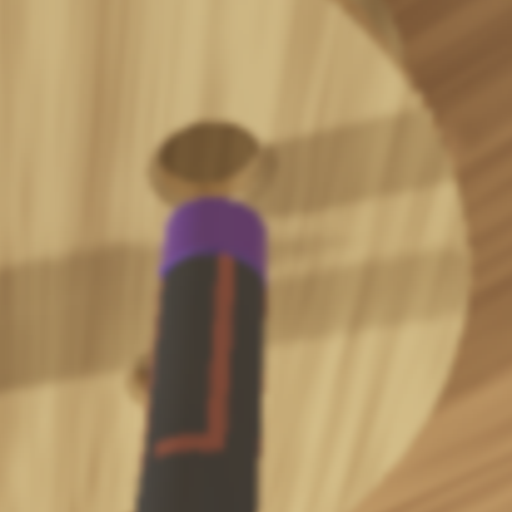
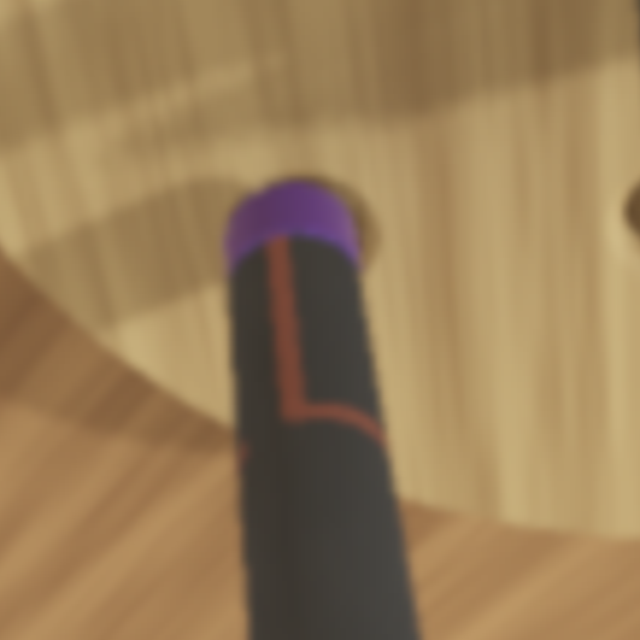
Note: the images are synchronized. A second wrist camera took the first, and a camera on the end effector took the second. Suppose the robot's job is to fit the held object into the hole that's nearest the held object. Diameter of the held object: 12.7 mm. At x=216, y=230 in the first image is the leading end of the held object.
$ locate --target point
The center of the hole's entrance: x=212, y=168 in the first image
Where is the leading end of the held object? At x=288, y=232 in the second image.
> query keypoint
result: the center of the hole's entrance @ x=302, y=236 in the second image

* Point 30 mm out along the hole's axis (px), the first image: x=248, y=348
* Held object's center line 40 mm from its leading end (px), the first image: x=198, y=491
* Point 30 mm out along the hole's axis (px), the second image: x=265, y=410
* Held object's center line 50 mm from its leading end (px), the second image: x=325, y=563
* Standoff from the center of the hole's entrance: 0.65 cm
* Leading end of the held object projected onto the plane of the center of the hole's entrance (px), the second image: x=296, y=200
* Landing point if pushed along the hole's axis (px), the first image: x=209, y=196

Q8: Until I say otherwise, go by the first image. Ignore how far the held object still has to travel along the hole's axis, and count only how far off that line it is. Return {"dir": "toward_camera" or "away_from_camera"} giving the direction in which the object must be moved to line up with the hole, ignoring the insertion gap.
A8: {"dir": "toward_camera"}

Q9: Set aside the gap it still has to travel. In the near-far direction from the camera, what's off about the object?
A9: It's too far from the camera.

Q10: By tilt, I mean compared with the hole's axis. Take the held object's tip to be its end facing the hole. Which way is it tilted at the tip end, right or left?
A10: right

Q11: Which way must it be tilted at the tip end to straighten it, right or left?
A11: left

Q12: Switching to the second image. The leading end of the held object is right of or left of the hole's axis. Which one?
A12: Left

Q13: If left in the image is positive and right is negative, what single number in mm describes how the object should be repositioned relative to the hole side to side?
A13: -1.4 mm
